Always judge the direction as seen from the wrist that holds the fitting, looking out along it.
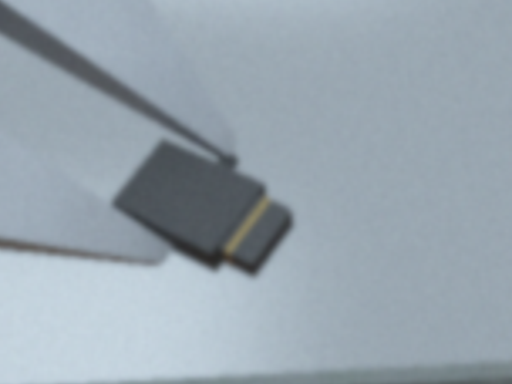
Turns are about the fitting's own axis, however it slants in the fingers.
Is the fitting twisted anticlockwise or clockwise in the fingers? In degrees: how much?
anticlockwise, 13.9°
